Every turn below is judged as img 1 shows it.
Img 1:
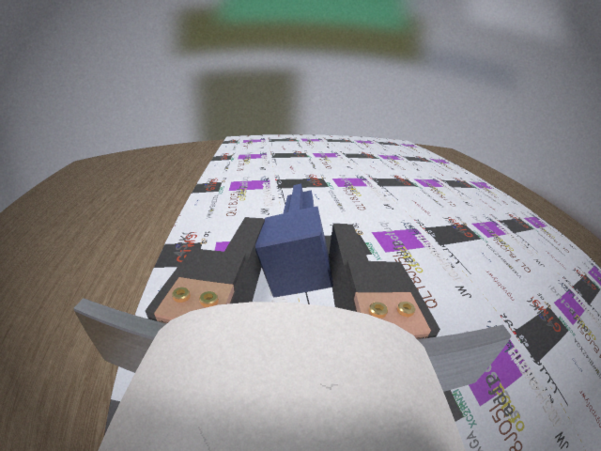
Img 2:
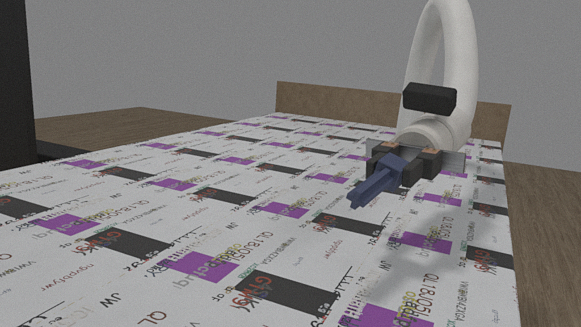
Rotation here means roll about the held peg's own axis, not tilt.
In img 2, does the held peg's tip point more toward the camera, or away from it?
Toward
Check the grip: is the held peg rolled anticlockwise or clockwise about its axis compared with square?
Anticlockwise
